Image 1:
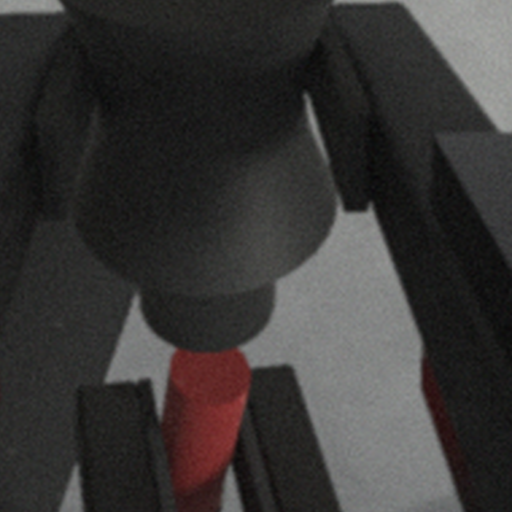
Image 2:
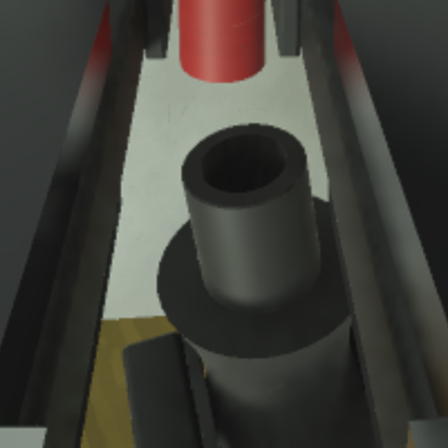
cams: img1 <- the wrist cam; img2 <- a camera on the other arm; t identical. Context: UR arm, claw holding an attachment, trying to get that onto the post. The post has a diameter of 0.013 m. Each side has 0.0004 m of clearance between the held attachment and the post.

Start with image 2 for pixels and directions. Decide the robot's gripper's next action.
Tilt the attachment's tail end 8° left, pivoting on its leading end. Shift the attachment 3.1 mm left and 0.6 mm farther from the camera. Then guide it straight on.
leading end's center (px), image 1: (207, 297)
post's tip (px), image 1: (210, 369)
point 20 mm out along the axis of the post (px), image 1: (228, 283)
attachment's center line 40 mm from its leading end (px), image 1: (200, 78)
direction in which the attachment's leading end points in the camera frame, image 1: [0.03, 0.83, 0.55]
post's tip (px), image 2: (222, 60)
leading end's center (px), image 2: (243, 162)
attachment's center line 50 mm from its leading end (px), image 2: (283, 385)
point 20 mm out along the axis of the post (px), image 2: (223, 170)
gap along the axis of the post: 18.0 mm
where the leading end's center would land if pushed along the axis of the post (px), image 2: (242, 61)
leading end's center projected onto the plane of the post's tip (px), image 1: (192, 374)
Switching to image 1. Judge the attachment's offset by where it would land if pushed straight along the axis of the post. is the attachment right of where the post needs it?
no
